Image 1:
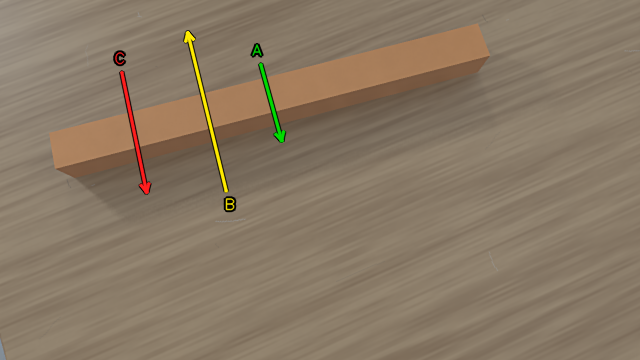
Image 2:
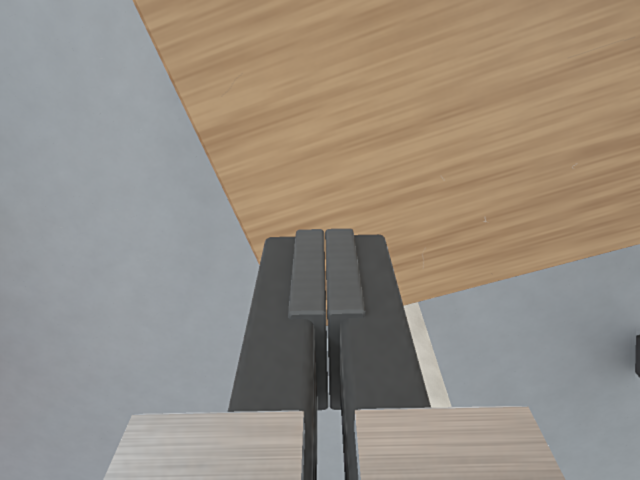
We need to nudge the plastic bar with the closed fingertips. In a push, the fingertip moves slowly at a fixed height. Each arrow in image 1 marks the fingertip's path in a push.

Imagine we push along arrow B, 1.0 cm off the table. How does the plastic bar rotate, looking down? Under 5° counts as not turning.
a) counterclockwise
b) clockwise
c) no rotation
b
